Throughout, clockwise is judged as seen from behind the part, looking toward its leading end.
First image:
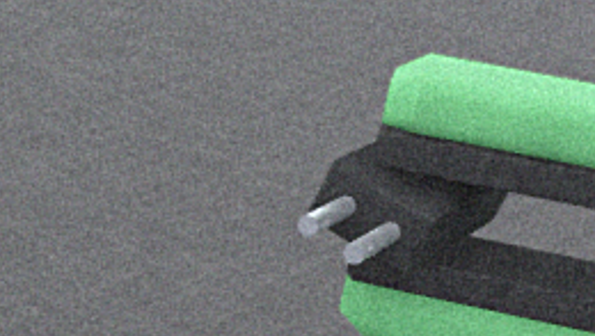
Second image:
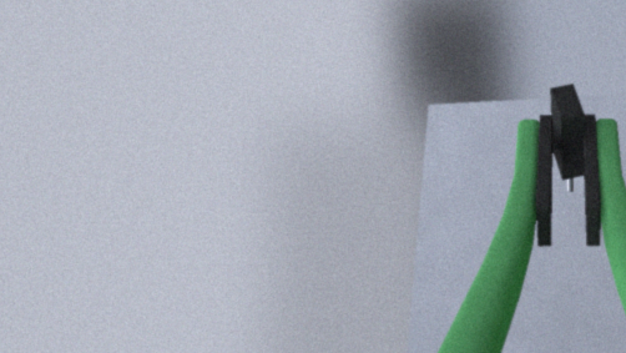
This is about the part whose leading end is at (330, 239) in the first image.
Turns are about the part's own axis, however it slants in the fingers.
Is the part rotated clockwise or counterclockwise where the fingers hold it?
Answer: counterclockwise
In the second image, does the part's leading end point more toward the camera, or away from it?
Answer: away
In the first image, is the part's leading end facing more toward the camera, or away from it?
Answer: toward
